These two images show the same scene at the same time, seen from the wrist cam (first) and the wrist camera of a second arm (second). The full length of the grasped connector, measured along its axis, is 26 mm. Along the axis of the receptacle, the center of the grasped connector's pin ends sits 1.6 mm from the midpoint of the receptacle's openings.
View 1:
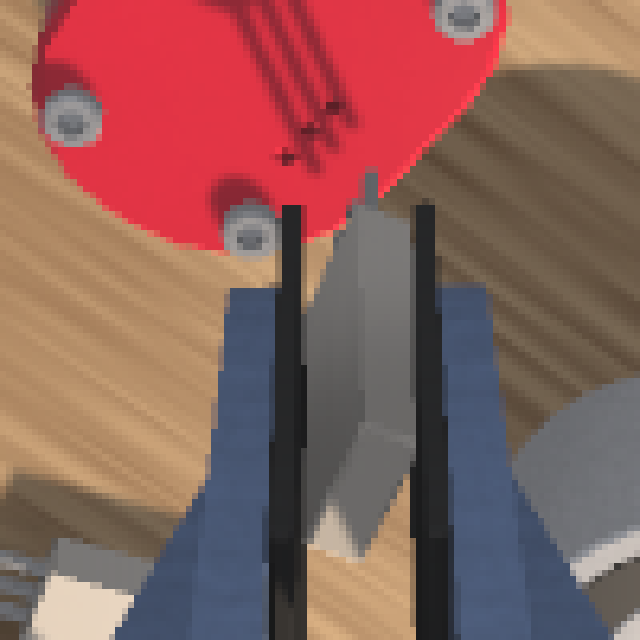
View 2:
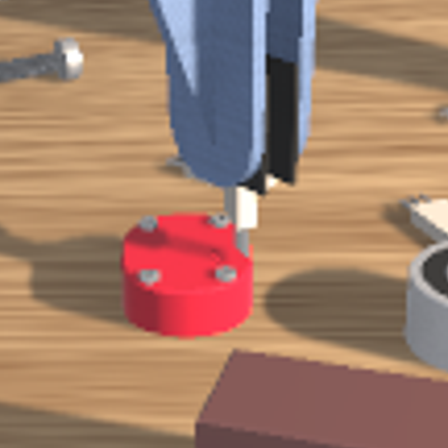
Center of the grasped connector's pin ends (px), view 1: (354, 205)
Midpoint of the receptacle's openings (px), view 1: (309, 132)
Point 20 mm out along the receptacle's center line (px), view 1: (295, 357)
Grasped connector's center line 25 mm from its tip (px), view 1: (362, 477)
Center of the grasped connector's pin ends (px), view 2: (242, 251)
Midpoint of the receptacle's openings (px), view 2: (215, 255)
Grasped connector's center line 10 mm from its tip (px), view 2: (240, 203)
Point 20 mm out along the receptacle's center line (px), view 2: (214, 163)
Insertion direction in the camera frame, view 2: [0.07, 0.88, 0.46]
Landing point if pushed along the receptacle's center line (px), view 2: (242, 259)
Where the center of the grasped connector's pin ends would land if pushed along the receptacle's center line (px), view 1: (355, 189)

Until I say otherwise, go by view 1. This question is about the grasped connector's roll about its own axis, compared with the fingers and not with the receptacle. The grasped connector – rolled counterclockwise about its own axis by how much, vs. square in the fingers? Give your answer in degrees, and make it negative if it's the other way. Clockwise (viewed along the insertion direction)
-24

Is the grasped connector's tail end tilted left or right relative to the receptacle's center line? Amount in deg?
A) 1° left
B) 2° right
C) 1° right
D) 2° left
B

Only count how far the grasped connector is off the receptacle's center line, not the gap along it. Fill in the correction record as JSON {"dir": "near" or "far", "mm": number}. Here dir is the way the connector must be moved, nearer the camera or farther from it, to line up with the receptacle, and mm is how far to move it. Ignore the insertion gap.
{"dir": "near", "mm": 4.4}

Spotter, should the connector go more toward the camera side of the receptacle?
Yes

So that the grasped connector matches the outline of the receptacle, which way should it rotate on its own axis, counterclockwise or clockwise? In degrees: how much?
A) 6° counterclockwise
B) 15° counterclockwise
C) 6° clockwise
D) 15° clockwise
D

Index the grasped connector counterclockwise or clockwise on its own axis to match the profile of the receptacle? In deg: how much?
Clockwise, 15°

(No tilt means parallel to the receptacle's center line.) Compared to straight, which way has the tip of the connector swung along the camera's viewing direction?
Away from the camera

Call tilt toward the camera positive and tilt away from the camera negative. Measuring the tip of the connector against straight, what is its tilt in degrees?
-5°

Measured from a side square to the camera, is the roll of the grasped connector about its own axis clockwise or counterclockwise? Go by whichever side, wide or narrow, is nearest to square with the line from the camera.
Clockwise

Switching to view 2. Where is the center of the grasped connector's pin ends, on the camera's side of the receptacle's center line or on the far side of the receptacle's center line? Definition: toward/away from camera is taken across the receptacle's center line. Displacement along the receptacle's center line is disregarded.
Camera's side
